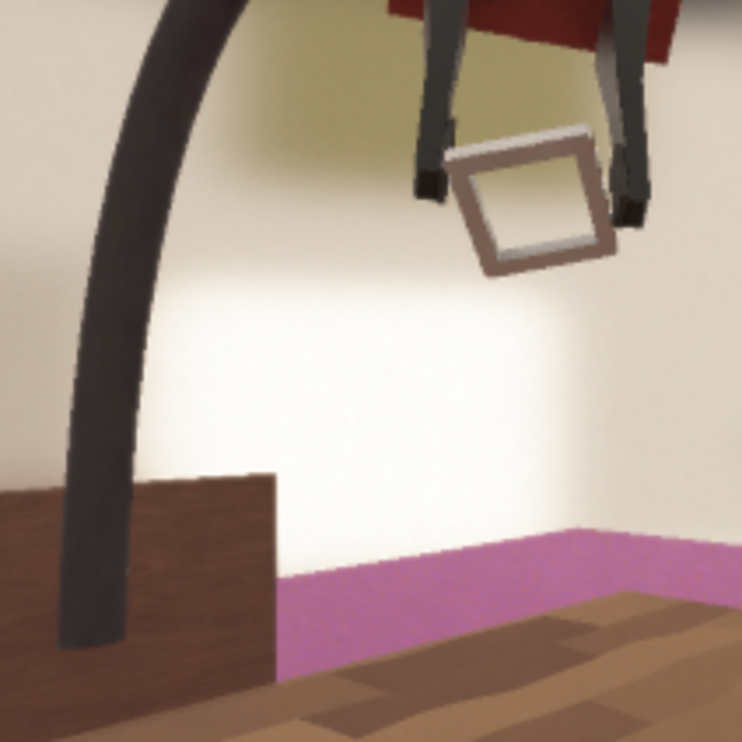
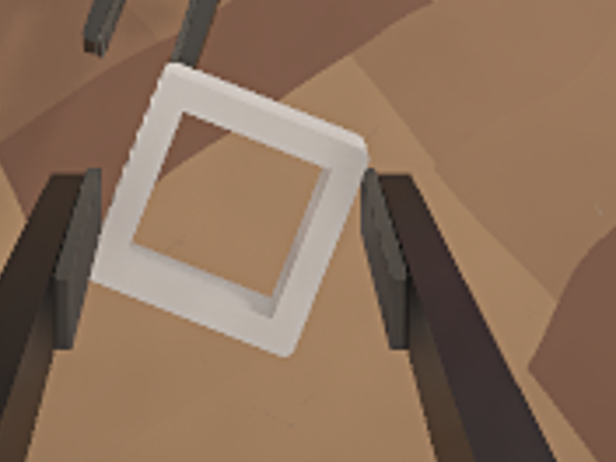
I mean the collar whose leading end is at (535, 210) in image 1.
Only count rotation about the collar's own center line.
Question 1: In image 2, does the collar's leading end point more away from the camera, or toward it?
Away

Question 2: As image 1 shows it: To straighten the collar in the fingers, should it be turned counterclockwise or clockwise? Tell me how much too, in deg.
22 degrees clockwise

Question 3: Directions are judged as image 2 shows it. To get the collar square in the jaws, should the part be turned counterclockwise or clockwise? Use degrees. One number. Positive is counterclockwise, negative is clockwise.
22

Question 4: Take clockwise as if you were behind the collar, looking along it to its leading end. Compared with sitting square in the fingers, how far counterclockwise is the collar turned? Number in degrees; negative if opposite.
-22

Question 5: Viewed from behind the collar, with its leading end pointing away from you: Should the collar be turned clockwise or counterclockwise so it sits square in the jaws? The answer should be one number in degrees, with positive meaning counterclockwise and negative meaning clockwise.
22
